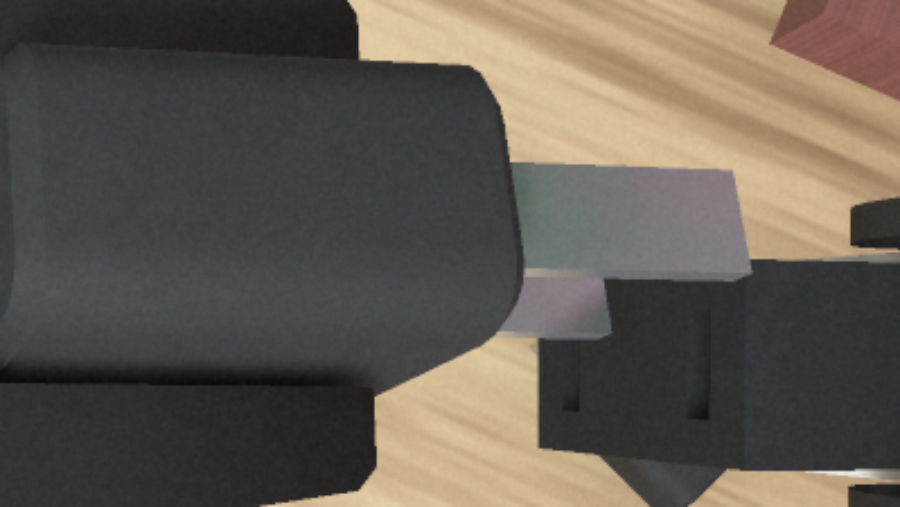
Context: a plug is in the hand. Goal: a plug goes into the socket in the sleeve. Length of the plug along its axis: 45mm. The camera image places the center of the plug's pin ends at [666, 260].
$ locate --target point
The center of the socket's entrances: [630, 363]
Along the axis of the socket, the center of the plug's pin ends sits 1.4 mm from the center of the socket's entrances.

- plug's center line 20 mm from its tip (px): [366, 253]
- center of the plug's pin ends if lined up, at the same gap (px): [611, 363]
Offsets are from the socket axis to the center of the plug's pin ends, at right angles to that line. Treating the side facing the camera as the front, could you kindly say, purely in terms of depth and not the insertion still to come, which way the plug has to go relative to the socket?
Toward the back
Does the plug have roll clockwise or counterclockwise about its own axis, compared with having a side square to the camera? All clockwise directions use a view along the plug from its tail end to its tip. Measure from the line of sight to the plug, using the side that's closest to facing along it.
counterclockwise
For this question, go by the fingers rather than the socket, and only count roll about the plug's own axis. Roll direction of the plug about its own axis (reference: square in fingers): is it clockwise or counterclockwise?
counterclockwise
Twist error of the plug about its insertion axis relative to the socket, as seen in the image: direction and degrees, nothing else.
counterclockwise 15°
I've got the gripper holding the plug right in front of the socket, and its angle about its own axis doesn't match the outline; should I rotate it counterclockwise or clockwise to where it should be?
Rotate it 15° clockwise.
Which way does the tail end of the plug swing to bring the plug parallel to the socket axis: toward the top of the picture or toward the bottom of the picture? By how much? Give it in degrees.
0 deg
